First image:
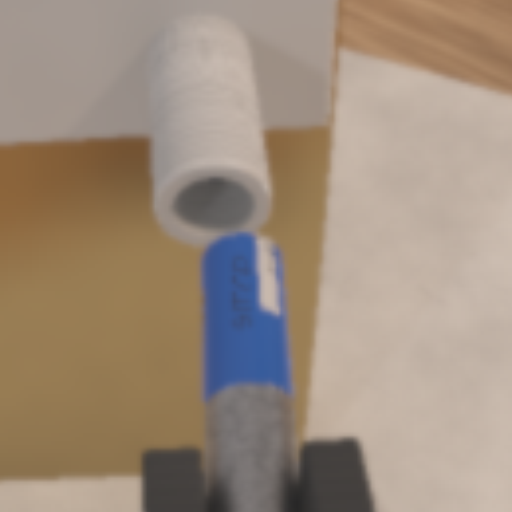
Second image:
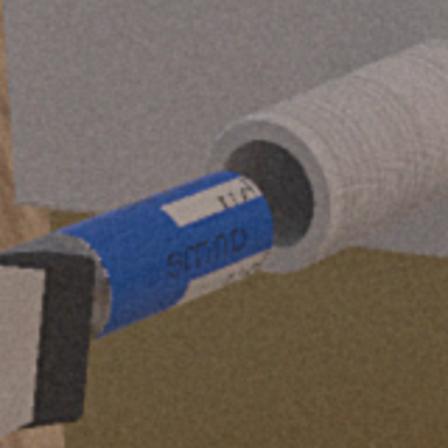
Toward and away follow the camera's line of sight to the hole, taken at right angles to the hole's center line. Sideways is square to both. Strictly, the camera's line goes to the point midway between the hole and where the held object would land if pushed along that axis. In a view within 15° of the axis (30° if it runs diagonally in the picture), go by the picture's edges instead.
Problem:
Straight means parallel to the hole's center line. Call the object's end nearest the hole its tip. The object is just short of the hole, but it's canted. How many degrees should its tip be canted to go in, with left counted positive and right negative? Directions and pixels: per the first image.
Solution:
+2.4°
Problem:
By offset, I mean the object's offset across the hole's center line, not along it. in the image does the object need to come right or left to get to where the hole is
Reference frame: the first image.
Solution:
left
